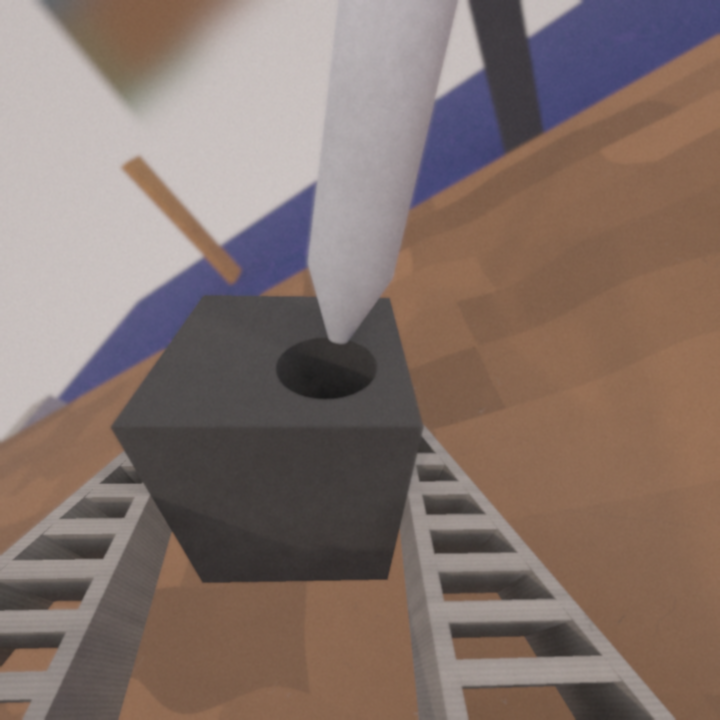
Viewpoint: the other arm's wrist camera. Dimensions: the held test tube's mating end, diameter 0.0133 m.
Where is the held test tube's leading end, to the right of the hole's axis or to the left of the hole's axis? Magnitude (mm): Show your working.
Tip at (338, 339), hole at (326, 364)
Gap along the axis ≈ 0.5 mm
Pushed straight in, it lands at (338, 341)
Its miss has a component of 11.5 px to the right
Scale that way ≈ 6.08 px/mm
Offset = 11.5 / 6.08 = 1.9 mm
=> 1.9 mm right
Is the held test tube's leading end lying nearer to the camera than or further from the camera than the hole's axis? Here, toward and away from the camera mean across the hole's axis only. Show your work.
Tip at (338, 339), hole at (326, 364)
Gap along the axis ≈ 0.5 mm
Pushed straight in, it lands at (338, 341)
Its miss has a component of 23.1 px further from the camera
Scale that way ≈ 3.54 px/mm
Offset = 23.1 / 3.54 = 6.5 mm
=> further
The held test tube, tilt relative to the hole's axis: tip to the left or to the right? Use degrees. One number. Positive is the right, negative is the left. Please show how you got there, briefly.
Tip at (338, 339)
30 mm back along its center line: (374, 131)
If it were straight, that would be at (340, 125)
The difference has a component of 37.4 px to the right
At about 8.05 px/mm, that's 37.4 / 8.05 = 4.6 mm
Its tail end leans asin(4.6 / 30) = 9° that way, so its tip points to the left
=> -9
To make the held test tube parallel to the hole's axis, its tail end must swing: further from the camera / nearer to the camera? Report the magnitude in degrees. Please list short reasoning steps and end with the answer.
If it were straight, the held test tube would be seen about 57° from end-on
It's seen about 66° from end-on
Its tail end leans 66 - 57 = 9° further from the camera, so its tip points nearer to the camera
=> 9° nearer
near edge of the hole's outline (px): (326, 399)
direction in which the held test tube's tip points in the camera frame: [-0.18, 0.87, 0.46]
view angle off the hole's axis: 52°
